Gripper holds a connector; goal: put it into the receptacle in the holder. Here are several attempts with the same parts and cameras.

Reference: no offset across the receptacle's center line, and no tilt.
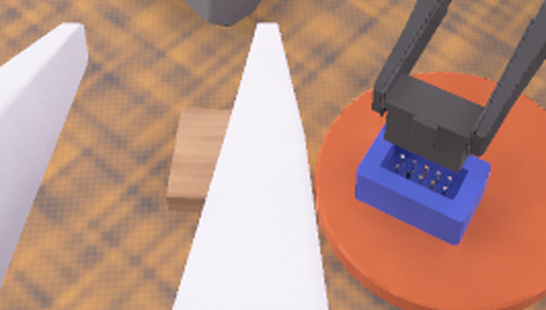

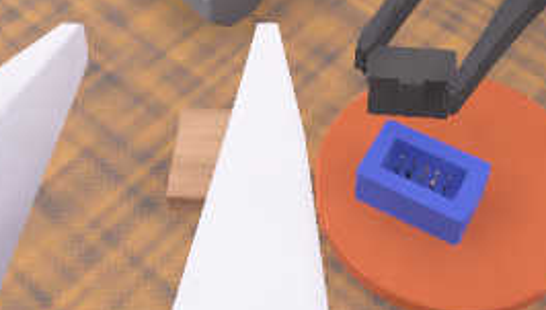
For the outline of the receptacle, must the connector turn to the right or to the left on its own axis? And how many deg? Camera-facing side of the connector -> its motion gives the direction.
left, 24°
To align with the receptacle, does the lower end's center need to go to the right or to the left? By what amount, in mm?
right, 6.1 mm
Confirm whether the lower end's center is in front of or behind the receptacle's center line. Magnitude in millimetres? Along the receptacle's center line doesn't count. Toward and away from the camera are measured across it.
behind, 10.2 mm
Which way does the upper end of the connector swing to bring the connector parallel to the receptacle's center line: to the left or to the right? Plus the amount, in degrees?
0°
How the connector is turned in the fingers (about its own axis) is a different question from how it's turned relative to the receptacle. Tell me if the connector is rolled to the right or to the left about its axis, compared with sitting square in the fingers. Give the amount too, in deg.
right, 27°
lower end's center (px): (407, 102)
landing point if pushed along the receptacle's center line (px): (403, 128)
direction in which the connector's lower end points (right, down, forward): [-0.03, 0.68, 0.73]
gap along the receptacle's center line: 10.1 mm

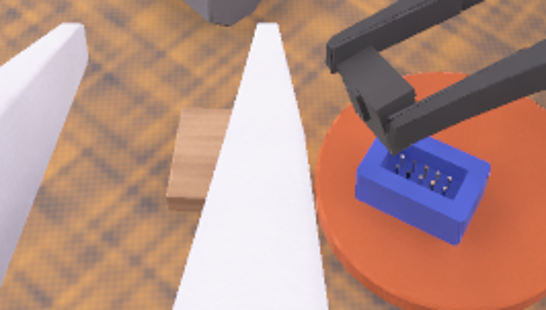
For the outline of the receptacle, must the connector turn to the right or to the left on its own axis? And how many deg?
right, 34°
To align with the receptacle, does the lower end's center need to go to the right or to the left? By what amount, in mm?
right, 8.7 mm
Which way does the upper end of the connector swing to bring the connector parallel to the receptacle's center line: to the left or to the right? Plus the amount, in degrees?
right, 20°
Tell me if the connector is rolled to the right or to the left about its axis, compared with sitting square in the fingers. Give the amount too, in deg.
left, 3°
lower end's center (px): (390, 124)
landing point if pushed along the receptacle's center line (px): (385, 166)
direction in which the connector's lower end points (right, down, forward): [0.29, 0.78, 0.56]
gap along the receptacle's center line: 16.4 mm

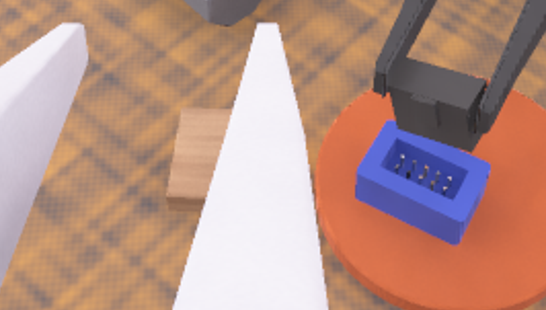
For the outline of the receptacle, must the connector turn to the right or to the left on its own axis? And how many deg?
right, 3°
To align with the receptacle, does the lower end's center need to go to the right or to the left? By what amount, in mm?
left, 2.5 mm
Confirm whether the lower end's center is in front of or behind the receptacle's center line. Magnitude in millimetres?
behind, 1.3 mm
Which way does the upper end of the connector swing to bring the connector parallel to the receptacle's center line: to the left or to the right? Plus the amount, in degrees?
right, 14°
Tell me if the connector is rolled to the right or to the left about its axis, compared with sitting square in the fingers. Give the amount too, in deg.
left, 7°
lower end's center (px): (442, 127)
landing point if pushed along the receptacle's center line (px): (435, 166)
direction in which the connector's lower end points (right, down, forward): [0.19, 0.75, 0.63]
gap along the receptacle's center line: 15.0 mm

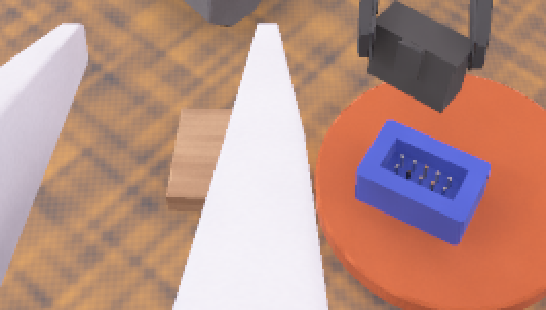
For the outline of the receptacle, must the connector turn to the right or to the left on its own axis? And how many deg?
right, 7°
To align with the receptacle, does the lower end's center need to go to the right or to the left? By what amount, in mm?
right, 5.2 mm
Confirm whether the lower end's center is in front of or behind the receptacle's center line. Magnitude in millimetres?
behind, 2.2 mm
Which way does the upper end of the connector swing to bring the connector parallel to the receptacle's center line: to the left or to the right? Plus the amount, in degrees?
left, 4°
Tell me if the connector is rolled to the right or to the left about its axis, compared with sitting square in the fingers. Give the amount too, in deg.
left, 28°
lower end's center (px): (413, 82)
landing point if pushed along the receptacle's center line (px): (403, 156)
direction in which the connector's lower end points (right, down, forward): [-0.12, 0.76, 0.64]
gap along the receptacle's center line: 27.7 mm

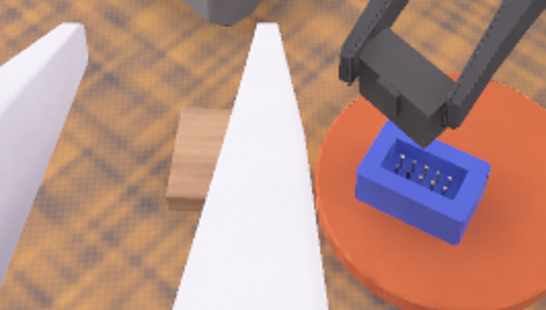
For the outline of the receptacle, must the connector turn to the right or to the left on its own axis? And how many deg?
right, 19°
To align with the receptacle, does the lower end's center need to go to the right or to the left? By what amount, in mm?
right, 5.9 mm
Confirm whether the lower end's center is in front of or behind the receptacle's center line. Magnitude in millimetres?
in front, 6.6 mm
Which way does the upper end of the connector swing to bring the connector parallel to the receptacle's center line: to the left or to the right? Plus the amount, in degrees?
right, 2°
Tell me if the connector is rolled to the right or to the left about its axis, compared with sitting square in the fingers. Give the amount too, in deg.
left, 19°
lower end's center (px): (405, 108)
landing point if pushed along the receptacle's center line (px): (394, 188)
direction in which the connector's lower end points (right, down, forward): [0.03, 0.60, 0.80]
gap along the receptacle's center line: 30.0 mm

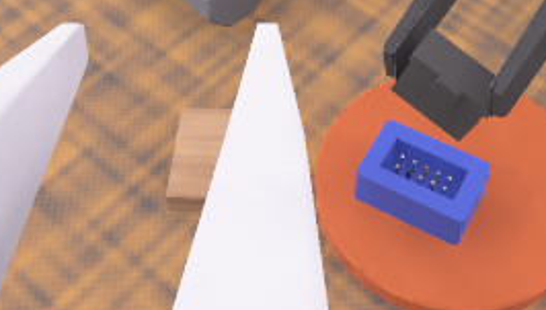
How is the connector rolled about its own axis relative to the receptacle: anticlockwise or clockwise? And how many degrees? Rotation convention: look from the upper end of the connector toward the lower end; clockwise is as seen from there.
clockwise, 4°
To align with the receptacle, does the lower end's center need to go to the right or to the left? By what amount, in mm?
right, 0.5 mm
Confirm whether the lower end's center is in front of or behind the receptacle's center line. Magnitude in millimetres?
behind, 1.8 mm
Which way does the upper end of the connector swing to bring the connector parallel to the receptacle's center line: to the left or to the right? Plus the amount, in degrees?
left, 18°
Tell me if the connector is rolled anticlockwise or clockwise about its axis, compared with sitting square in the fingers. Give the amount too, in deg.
anticlockwise, 2°
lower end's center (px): (432, 103)
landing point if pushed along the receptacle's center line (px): (423, 161)
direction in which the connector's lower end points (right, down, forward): [-0.33, 0.56, 0.76]
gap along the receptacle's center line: 22.1 mm

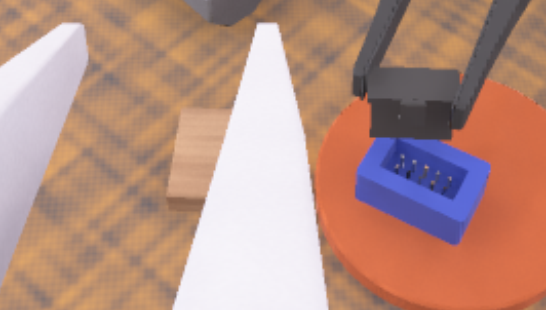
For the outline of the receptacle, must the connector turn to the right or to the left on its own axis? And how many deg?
left, 25°
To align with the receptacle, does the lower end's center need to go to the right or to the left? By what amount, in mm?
right, 4.6 mm
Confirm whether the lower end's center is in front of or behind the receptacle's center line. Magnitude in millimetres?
behind, 3.9 mm
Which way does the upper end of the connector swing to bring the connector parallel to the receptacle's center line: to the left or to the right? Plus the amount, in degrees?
right, 3°
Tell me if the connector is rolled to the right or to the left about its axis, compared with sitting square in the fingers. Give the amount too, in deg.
right, 18°
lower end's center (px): (410, 124)
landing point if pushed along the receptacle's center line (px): (406, 150)
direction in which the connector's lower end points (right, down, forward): [0.00, 0.71, 0.71]
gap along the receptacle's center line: 10.5 mm
